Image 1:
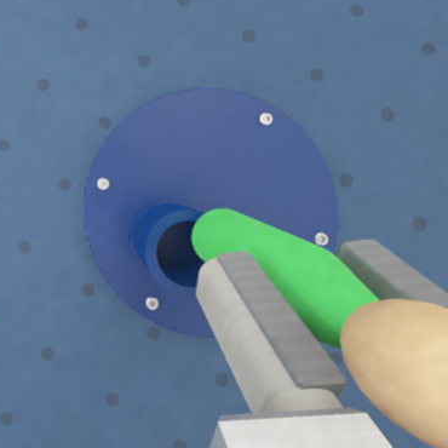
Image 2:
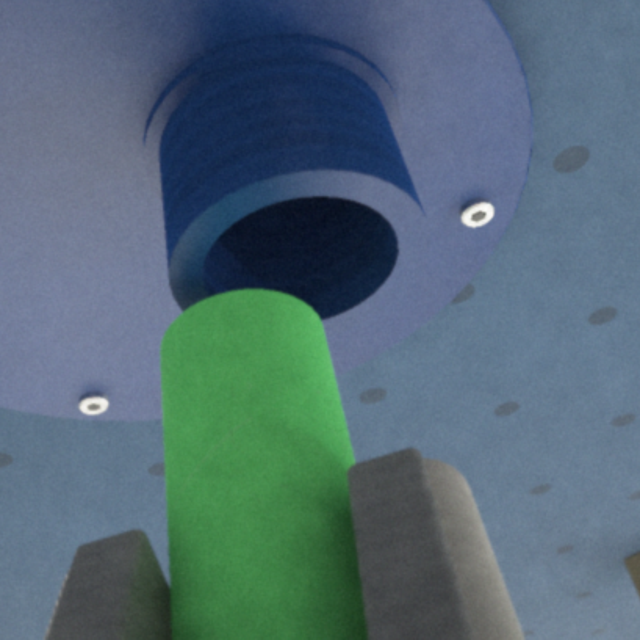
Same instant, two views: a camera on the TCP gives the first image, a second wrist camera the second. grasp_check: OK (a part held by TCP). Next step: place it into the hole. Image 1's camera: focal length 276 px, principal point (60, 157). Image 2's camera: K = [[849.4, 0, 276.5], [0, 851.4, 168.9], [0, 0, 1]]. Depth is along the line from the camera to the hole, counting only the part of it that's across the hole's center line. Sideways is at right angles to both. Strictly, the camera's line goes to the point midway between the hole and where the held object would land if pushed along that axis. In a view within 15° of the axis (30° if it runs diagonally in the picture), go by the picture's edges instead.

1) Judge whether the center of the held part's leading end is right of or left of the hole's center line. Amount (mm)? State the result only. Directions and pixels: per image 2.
9.0 mm left

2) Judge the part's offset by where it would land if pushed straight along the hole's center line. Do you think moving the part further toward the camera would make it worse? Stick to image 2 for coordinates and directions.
No

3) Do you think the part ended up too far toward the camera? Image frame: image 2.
No

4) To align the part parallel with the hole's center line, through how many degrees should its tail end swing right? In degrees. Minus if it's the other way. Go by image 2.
0.2

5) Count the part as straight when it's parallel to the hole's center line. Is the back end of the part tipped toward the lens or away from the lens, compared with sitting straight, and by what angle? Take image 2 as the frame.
Toward the lens, 5.3°

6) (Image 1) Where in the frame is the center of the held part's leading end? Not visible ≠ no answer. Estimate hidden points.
(221, 236)

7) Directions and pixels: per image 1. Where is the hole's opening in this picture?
(189, 253)

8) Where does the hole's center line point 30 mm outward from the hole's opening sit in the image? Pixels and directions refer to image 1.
(236, 287)

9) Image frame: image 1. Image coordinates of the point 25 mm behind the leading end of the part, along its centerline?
(270, 268)

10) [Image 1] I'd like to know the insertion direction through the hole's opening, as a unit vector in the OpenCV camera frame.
[0.06, 0.05, 1.00]

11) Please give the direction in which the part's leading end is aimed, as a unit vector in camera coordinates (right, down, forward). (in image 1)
[0.06, -0.04, 1.00]

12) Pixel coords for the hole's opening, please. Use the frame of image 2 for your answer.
(301, 266)

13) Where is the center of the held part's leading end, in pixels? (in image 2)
(242, 344)

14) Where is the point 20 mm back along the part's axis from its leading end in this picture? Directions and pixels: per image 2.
(263, 489)

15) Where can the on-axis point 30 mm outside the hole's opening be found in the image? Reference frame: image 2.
(354, 501)

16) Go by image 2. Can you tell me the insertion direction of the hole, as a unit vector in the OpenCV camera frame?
[-0.15, -0.69, 0.71]

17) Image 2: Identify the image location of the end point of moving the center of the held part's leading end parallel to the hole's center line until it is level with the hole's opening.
(238, 316)

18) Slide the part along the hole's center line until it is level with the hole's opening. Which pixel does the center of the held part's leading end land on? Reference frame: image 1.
(215, 234)
